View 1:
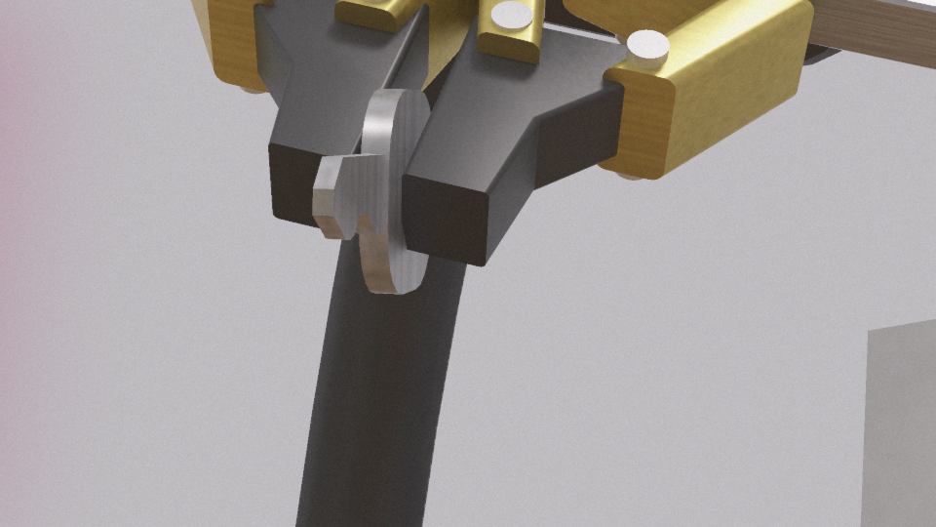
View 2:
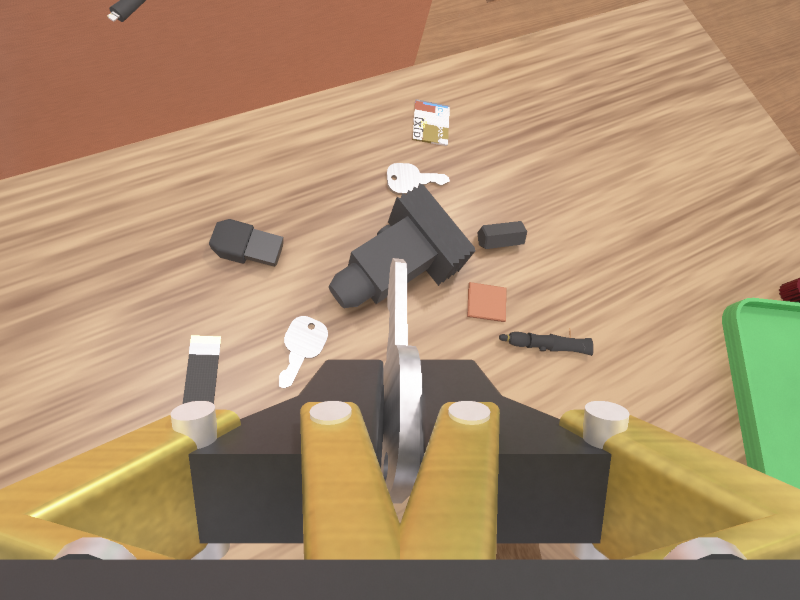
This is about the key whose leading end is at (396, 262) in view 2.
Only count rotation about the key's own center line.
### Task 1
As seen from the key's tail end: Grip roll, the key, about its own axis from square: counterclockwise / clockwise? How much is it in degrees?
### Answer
clockwise, 11 degrees

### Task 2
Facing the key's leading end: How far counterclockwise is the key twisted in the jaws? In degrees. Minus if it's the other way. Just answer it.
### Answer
11

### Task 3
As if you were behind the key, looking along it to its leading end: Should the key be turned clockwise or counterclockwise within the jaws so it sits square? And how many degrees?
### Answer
counterclockwise, 11 degrees
